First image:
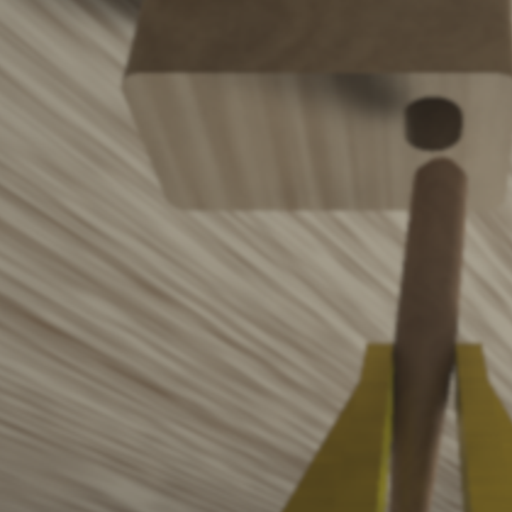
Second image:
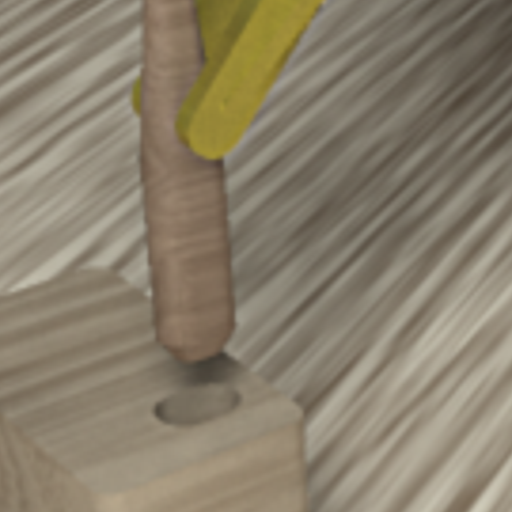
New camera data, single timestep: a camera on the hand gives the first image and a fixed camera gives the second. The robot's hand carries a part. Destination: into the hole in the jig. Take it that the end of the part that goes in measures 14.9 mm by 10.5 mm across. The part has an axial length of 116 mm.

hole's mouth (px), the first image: (432, 125)
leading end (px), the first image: (442, 172)
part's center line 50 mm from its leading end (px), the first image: (419, 405)
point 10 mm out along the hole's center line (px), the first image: (433, 163)
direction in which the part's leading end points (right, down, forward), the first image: [0.08, -0.81, 0.58]
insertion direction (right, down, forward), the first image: [0.00, -0.84, 0.54]
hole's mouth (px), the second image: (197, 404)
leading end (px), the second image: (197, 352)
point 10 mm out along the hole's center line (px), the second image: (193, 358)
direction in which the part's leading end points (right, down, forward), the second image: [-0.02, 0.91, 0.42]
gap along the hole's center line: 1.21 cm
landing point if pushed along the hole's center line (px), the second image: (202, 408)
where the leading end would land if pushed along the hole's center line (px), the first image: (441, 125)
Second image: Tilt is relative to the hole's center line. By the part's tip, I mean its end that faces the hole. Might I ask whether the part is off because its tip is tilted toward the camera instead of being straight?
Yes
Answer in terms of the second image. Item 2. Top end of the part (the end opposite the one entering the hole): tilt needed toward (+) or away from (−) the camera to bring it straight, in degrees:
6°
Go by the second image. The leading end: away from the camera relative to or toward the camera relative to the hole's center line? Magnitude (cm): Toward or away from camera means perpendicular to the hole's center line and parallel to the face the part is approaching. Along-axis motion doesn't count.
toward, 0.15 cm
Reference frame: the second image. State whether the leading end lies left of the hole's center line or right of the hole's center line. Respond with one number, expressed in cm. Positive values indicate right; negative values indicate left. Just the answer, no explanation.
0.08
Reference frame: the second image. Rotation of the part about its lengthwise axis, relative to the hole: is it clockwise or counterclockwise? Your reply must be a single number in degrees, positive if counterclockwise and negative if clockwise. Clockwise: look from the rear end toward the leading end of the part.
0
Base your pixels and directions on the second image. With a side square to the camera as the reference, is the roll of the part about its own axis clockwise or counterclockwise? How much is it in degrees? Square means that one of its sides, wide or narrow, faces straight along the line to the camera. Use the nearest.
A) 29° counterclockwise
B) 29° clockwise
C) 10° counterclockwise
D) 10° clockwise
A
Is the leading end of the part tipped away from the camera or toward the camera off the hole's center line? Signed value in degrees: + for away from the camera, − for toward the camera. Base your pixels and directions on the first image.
3
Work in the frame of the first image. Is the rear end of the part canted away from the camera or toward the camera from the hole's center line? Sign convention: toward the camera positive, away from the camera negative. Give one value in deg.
3
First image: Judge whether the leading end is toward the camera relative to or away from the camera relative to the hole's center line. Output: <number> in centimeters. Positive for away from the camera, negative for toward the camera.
0.01
